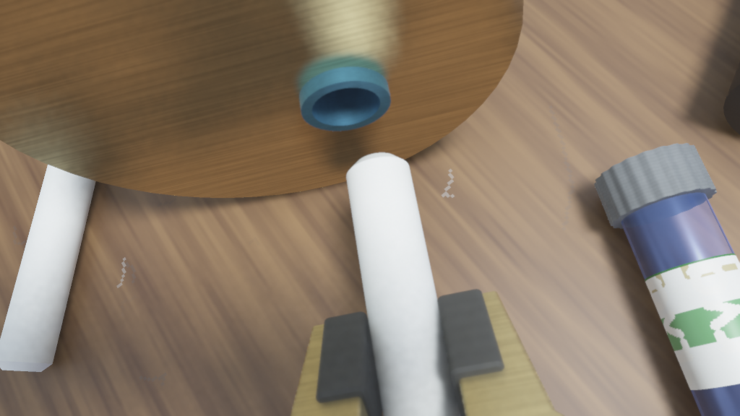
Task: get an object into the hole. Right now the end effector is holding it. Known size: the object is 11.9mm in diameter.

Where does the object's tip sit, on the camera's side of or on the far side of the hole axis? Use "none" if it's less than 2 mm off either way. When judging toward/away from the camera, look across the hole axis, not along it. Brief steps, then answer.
Leading end at x=376, y=163, hole at x=346, y=107
Gap along the axis ≈ 7.5 mm
Pushed straight in, it lands at x=369, y=128
Its miss has a component of 24.7 px away from the camera
Scale that way ≈ 2.75 px/mm
Offset = 24.7 / 2.75 = 9.0 mm
=> far side
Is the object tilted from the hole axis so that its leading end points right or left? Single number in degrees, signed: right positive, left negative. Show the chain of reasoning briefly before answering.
Leading end at x=376, y=163
30 mm back along its center line: x=404, y=321
If it were straight, that would be at x=405, y=322
The difference has a component of 0.5 px left
At about 5.99 px/mm, that's 0.5 / 5.99 = 0.1 mm
Its rear end leans asin(0.1 / 30) = 0° that way
=> 0
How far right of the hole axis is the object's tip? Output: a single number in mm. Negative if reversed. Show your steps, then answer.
Leading end at x=376, y=163, hole at x=346, y=107
Gap along the axis ≈ 7.5 mm
Pushed straight in, it lands at x=369, y=128
Its miss has a component of 19.4 px right
Scale that way ≈ 5.38 px/mm
Offset = 19.4 / 5.38 = 3.6 mm
=> 3.6
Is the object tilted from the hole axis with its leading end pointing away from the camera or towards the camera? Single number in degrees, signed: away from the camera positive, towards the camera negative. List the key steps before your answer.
If it were straight, the object would be seen about 65° from end-on
It's seen about 62° from end-on
Its rear end leans 65 - 62 = 3° towards the camera, so its leading end points away from the camera
=> 3
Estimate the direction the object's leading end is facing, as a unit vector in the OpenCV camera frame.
[-0.15, -0.90, 0.40]
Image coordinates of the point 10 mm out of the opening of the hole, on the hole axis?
x=354, y=157
